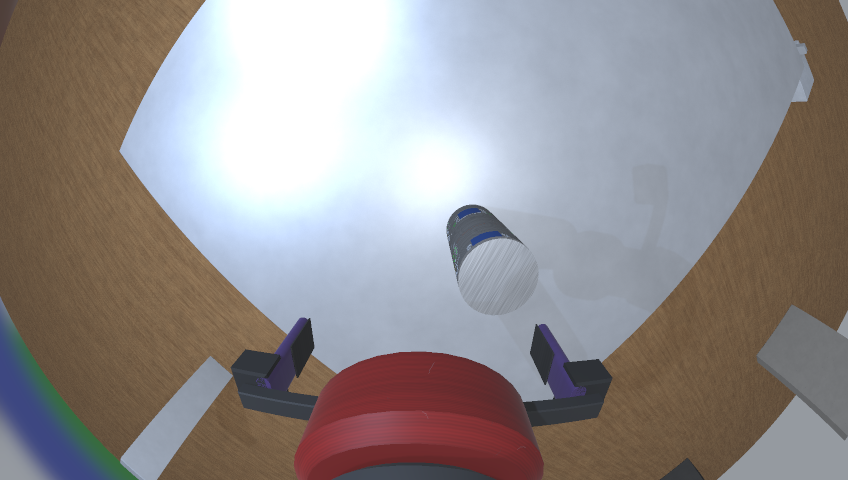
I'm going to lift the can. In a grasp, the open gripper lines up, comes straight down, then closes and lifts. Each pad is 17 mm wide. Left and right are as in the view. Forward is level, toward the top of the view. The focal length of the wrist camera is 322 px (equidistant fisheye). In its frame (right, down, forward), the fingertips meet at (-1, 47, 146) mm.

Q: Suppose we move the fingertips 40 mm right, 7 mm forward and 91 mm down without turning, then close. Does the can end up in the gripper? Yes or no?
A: Yes

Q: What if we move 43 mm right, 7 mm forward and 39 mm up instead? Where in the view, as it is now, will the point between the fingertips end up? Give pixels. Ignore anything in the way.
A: (539, 377)

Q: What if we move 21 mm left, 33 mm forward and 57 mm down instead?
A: (389, 240)

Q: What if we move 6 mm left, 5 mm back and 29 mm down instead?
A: (412, 319)

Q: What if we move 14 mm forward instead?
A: (422, 313)
